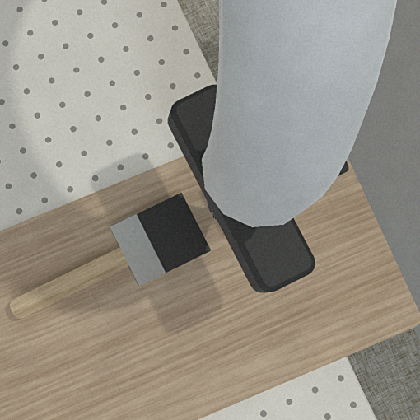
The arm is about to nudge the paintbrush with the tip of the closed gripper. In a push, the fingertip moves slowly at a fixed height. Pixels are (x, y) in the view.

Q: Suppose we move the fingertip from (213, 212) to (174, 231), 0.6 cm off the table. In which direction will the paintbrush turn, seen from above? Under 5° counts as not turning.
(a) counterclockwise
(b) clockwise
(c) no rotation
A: c
